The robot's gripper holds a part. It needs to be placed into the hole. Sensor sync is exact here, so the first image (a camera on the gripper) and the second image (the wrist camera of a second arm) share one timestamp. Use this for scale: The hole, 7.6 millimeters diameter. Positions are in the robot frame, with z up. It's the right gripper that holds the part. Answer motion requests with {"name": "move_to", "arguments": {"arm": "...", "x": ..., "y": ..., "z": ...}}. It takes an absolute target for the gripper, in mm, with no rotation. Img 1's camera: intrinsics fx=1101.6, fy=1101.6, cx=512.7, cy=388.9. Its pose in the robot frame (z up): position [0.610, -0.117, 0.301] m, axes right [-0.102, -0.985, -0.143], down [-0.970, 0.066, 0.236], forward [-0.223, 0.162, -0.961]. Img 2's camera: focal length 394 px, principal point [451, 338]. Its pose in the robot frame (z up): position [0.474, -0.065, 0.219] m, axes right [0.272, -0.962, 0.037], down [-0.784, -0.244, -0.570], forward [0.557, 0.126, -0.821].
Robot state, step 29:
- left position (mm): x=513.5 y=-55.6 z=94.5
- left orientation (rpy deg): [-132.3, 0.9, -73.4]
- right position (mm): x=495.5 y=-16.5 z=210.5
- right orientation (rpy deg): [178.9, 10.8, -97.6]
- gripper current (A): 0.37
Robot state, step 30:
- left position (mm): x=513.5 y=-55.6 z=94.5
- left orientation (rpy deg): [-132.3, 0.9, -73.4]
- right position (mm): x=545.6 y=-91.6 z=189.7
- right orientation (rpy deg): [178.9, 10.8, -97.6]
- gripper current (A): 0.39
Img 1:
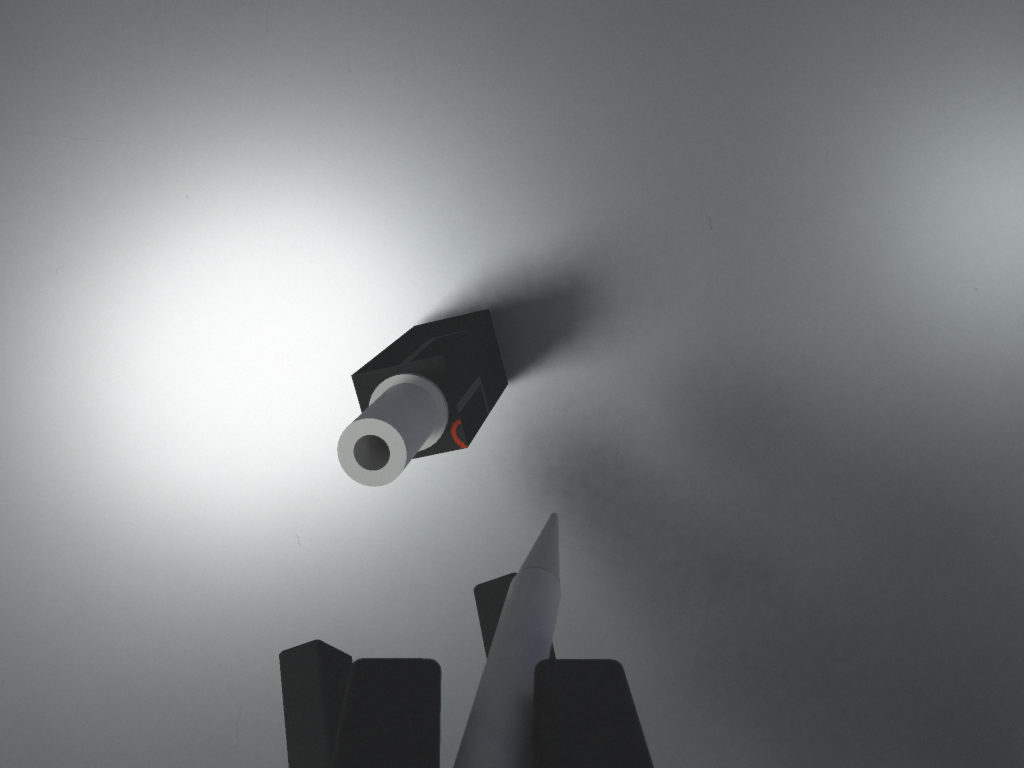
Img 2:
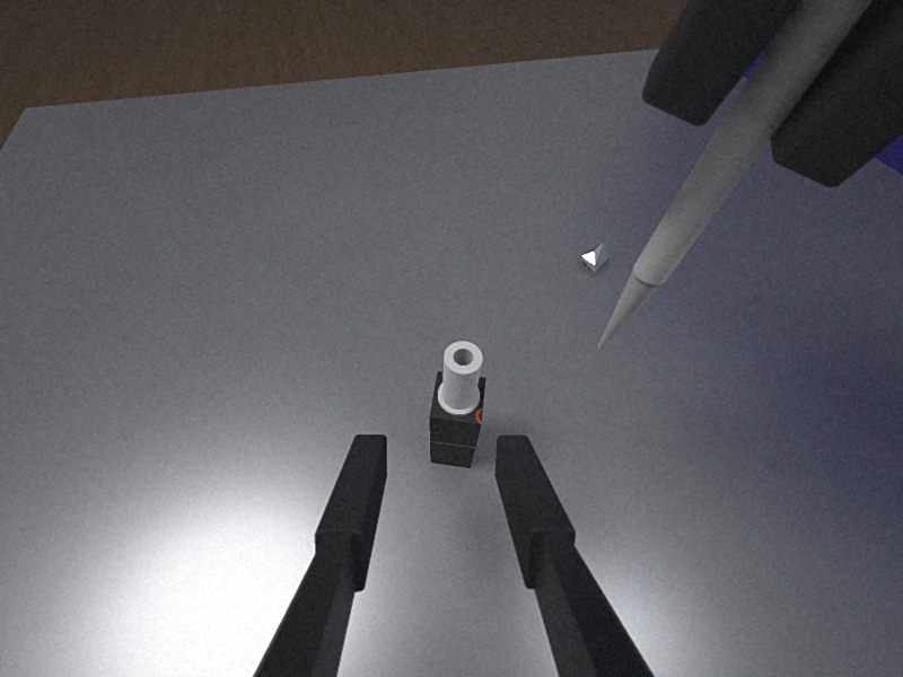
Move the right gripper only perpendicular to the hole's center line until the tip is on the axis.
{"name": "move_to", "arguments": {"arm": "right", "x": 549.9, "y": -51.7, "z": 189.7}}
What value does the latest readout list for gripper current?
0.39 A
